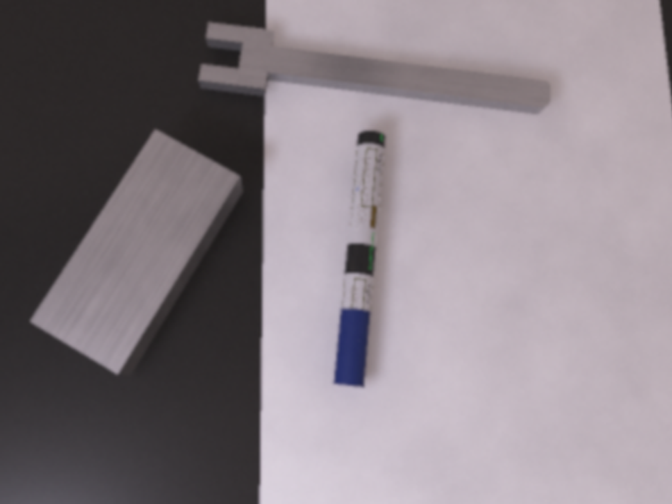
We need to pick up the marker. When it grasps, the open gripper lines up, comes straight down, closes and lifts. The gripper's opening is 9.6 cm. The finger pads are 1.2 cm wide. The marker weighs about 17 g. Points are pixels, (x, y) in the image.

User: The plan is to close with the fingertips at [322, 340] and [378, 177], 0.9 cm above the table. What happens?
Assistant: A finger hits the marker on the way in.
